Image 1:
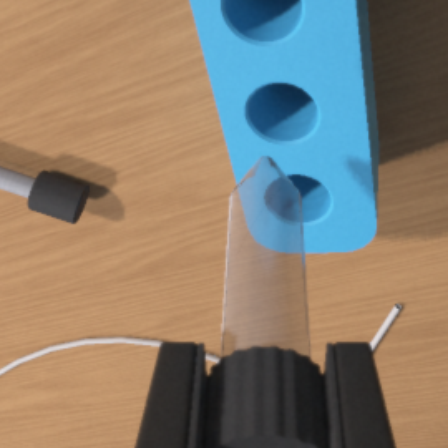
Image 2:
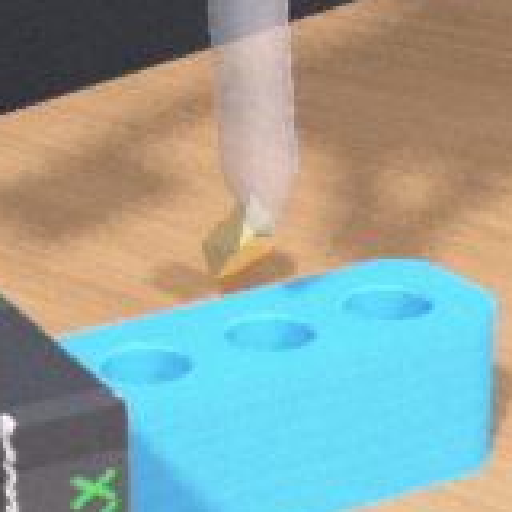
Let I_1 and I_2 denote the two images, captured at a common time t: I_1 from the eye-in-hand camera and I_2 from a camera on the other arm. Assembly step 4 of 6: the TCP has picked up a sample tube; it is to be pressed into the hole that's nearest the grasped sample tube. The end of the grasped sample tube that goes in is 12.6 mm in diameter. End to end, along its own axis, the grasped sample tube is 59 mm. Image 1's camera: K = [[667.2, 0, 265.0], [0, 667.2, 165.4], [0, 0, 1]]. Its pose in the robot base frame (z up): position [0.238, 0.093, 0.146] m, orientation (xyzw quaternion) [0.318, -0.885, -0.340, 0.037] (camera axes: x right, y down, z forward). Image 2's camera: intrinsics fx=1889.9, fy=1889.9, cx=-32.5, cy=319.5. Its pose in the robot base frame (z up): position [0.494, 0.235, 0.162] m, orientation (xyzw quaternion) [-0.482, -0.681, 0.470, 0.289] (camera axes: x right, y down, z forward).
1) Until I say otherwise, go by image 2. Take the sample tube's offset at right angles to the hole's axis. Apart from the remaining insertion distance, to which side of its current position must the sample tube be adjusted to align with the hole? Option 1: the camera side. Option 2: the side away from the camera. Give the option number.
2

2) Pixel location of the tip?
(263, 234)

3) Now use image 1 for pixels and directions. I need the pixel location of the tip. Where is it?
(265, 162)

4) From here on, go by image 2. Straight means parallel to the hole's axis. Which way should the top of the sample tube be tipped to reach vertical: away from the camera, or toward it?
toward

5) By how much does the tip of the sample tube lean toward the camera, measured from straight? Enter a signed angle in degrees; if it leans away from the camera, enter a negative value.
8°

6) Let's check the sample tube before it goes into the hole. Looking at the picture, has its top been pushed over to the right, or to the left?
Left

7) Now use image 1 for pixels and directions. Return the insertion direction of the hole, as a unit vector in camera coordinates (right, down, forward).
[0.15, -0.62, 0.77]

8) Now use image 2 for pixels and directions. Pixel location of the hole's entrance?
(269, 331)

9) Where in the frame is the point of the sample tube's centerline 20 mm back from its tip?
(255, 116)

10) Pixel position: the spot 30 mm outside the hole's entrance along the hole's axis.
(269, 165)

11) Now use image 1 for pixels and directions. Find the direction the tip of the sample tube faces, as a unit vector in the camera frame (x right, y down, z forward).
[0.00, -0.62, 0.78]

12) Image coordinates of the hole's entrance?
(282, 114)

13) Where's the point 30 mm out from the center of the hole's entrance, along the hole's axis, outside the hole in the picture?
(260, 210)

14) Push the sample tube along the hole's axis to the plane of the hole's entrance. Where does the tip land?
(278, 108)

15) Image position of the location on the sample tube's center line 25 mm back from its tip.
(265, 259)

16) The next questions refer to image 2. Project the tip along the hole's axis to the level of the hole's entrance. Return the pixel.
(262, 335)

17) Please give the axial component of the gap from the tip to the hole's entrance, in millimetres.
18 mm

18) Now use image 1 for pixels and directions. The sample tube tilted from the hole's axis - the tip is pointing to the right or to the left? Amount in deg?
Left, 8 degrees

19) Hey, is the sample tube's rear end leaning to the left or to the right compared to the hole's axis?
Right

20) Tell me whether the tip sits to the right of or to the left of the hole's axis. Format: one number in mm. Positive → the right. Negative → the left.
-1

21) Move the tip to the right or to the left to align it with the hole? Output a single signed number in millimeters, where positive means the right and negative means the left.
1

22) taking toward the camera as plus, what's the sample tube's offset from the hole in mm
+1 mm

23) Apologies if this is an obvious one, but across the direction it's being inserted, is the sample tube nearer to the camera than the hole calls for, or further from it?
nearer
